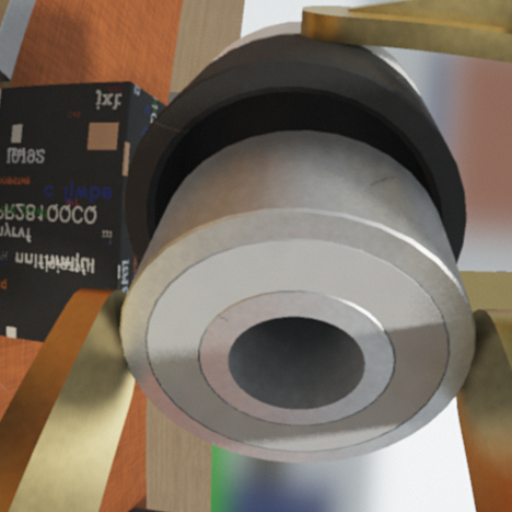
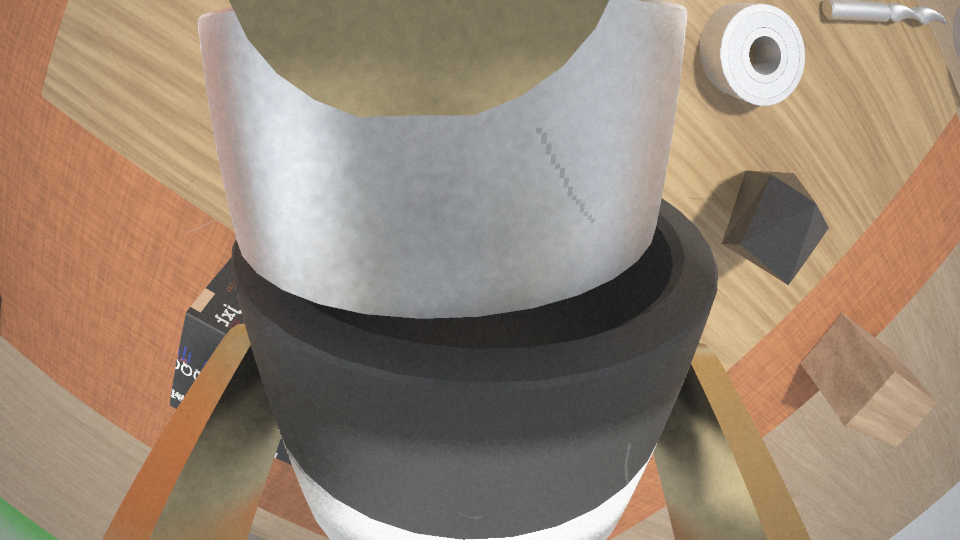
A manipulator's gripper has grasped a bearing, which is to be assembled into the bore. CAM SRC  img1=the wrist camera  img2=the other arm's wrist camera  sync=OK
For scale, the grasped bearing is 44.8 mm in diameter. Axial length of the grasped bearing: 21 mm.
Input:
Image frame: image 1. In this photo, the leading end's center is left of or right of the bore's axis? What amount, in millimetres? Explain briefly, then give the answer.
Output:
Leading end at (301, 267), bore at (291, 234)
Gap along the axis ≈ 3.6 mm
Pushed straight in, it lands at (302, 254)
Its miss has a component of 13.4 px right
Scale that way ≈ 6.31 px/mm
Offset = 13.4 / 6.31 = 2.1 mm
Answer: right, 2.1 mm
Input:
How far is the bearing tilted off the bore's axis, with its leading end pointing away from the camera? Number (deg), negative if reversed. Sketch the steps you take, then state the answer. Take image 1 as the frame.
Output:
Leading end at (301, 267)
20 mm back along its center line: (296, 362)
If it were straight, that would be at (292, 358)
The difference has a component of 3.6 px farther from the camera
At about 5.68 px/mm, that's 3.6 / 5.68 = 0.6 mm
Its tail end leans asin(0.6 / 20) = 2° that way, so its leading end points closer to the camera
Answer: -2
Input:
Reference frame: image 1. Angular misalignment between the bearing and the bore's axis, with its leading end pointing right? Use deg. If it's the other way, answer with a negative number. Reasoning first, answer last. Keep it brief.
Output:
Leading end at (301, 267)
20 mm back along its center line: (296, 362)
If it were straight, that would be at (292, 358)
The difference has a component of 5.0 px right
At about 8.04 px/mm, that's 5.0 / 8.04 = 0.6 mm
Its tail end leans asin(0.6 / 20) = 2° that way, so its leading end points left
Answer: -2
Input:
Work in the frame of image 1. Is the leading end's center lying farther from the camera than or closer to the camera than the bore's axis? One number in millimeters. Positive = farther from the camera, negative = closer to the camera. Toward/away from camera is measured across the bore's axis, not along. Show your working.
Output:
Image 1: leading end at (301, 267), bore at (291, 234)
Image 2: leading end at (445, 189), bore at (476, 214)
Let g be the gap along the axis, d the offset away from image 1's camera, and s the offset to the right in image 1
s ≈ 2.1 mm
In image 1 it looks 4.7 mm out along the axis: 0.52 g + 0.86 d - 0.02 s = 4.7
In image 2 it looks 2.5 mm out along the axis: 0.91 g + 0.03 d - 0.4 s = 2.5
Solving: g = 3.6 mm, d = 3.4 mm
Answer: 3.4
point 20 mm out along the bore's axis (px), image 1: (280, 316)
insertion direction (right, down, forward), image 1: [0.05, -0.53, 0.85]
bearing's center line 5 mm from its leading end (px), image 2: (444, 145)
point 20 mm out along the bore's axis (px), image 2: (485, 35)
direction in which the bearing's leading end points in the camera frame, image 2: [-0.01, 0.85, 0.53]
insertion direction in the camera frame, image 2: [-0.04, 0.86, 0.51]
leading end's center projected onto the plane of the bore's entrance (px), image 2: (444, 219)
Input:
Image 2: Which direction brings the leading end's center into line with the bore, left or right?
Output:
right
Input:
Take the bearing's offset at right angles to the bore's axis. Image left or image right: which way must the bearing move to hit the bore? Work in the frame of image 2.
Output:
Image right
